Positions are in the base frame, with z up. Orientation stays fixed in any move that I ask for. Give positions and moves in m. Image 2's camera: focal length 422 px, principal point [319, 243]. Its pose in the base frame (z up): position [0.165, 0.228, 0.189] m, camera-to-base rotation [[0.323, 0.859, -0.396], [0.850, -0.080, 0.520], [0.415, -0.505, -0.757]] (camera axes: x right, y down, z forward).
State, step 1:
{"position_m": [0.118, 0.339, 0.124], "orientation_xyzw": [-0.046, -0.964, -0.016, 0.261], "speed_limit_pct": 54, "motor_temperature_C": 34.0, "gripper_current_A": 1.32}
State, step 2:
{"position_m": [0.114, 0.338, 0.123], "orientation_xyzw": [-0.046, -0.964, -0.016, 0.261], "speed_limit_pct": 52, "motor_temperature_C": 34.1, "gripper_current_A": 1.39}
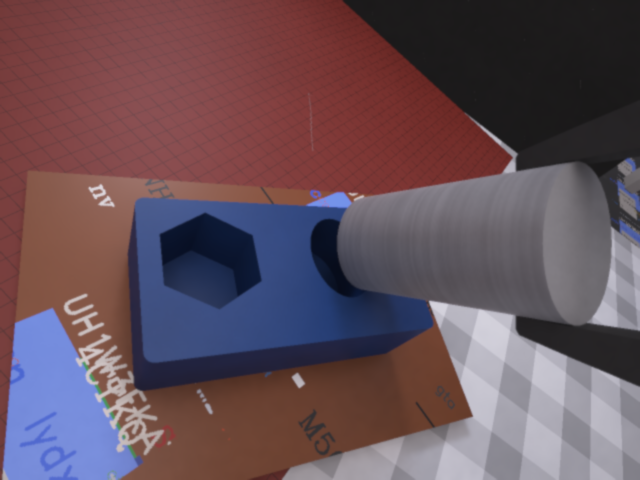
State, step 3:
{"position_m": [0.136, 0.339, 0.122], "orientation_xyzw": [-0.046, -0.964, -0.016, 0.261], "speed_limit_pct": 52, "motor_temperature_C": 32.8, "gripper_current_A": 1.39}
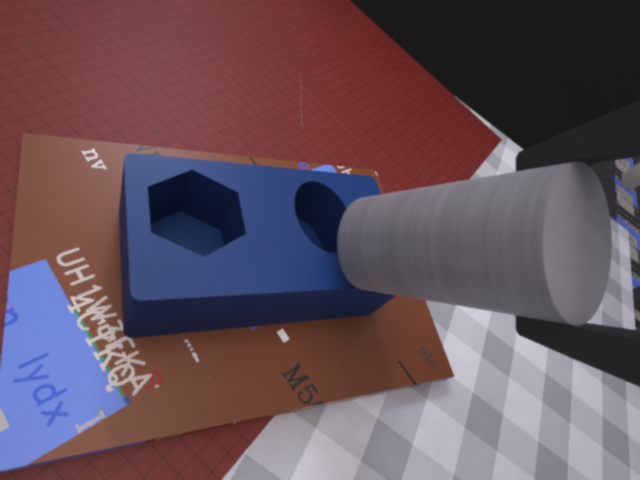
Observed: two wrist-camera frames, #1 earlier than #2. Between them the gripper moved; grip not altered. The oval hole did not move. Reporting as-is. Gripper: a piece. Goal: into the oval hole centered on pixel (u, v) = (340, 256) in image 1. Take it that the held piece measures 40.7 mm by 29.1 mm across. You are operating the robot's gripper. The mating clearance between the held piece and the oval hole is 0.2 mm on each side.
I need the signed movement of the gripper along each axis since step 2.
[0.022, 0.001, -0.001]
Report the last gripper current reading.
1.39 A
